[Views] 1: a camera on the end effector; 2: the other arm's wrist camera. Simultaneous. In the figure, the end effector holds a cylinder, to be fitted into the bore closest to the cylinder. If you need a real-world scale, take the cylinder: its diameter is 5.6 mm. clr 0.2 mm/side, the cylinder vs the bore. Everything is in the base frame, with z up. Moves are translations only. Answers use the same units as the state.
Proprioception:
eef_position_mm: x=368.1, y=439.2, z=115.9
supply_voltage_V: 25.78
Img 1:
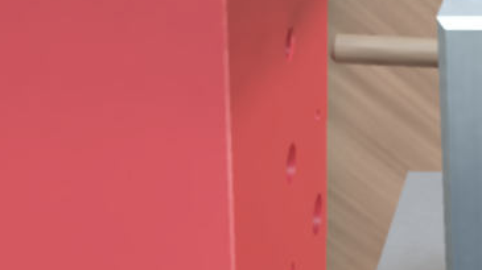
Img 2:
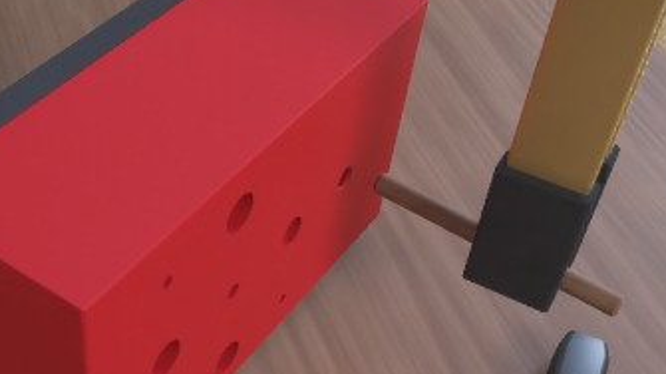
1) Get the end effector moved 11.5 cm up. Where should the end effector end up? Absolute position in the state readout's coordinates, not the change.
x=368.1, y=439.2, z=230.9
